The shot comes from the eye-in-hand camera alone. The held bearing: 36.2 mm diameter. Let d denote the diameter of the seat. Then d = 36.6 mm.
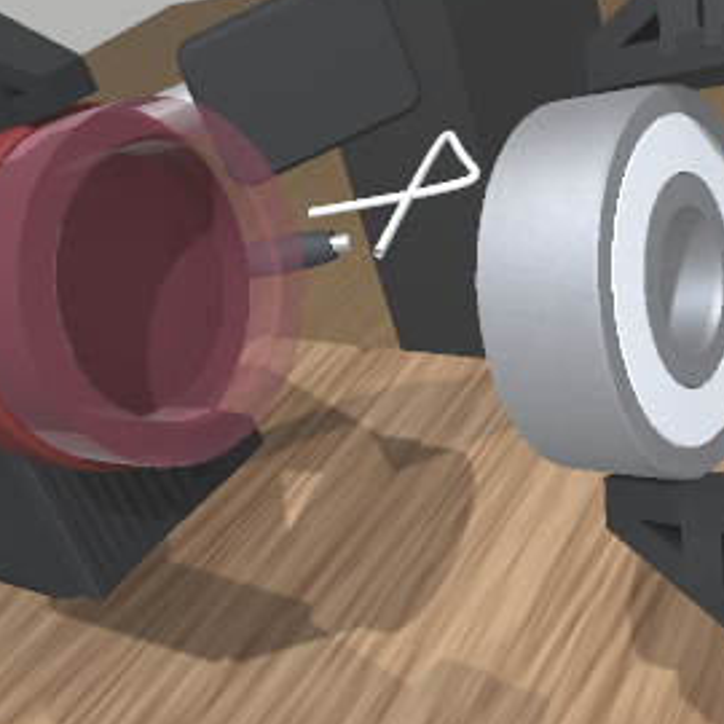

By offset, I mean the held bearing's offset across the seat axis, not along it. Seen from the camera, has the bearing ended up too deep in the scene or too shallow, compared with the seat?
Too deep
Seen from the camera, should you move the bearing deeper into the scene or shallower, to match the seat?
Shallower
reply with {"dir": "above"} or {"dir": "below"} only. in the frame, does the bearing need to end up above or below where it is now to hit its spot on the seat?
{"dir": "above"}
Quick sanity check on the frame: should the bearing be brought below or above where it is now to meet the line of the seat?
Above
